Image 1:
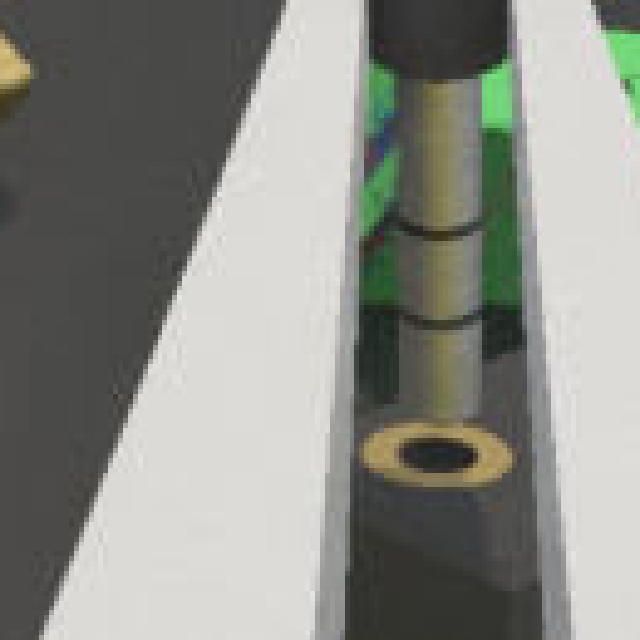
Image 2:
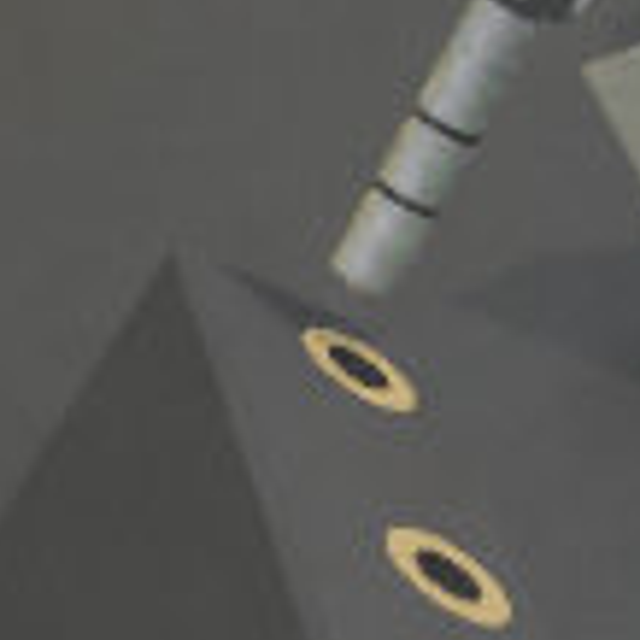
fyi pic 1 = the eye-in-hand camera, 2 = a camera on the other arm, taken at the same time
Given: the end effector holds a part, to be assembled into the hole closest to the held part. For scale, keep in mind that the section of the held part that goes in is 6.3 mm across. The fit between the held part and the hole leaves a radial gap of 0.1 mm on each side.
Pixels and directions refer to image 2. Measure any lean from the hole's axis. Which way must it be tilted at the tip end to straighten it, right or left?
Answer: left
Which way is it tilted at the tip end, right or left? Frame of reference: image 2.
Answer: right
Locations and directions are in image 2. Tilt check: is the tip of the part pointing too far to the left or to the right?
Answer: right
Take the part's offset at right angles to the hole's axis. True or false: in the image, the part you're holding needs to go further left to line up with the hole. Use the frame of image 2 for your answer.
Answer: False
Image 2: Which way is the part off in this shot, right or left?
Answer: It's off to the left.
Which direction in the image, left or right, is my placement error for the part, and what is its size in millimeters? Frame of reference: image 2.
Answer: Left, 4.1 mm
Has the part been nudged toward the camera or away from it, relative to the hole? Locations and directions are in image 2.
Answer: Away from it
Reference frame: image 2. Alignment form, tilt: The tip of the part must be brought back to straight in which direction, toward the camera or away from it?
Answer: The tip must be brought back 5° away from the camera.
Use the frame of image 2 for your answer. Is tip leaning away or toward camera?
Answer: toward
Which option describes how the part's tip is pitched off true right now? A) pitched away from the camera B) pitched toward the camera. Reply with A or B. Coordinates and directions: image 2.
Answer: B
